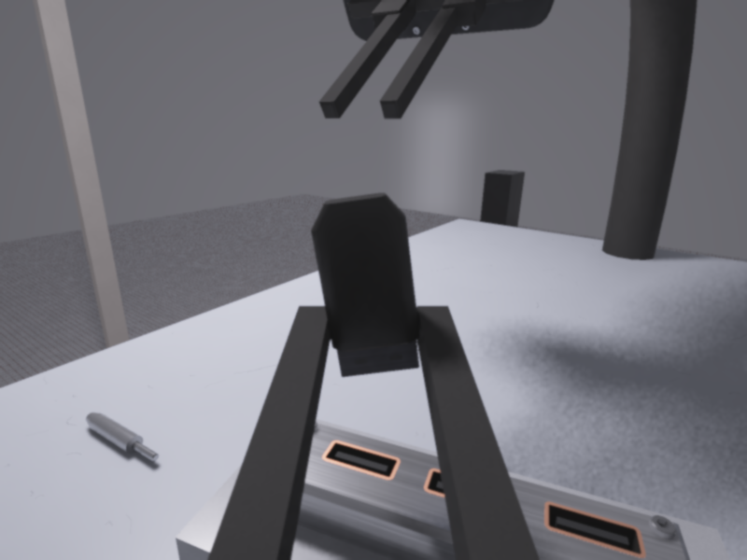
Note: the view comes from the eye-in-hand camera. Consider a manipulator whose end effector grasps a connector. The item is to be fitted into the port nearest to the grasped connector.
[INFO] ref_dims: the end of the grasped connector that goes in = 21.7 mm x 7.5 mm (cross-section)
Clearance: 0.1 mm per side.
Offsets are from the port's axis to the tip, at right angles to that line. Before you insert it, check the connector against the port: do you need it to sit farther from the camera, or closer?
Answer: Farther
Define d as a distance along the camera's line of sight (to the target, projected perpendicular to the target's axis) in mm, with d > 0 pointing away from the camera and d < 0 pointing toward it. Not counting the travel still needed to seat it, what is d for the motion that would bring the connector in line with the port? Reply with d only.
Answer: 4.4
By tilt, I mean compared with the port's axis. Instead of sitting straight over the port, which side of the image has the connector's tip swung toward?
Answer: Right
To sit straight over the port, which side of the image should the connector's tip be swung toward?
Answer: Left
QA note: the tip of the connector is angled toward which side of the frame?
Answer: Right
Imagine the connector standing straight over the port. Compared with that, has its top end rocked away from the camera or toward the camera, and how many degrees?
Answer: Away from the camera, 2 degrees.
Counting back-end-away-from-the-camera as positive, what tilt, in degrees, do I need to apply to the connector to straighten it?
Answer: -2 degrees
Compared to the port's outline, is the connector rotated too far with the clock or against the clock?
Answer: against
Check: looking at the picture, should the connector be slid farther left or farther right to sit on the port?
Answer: Farther left
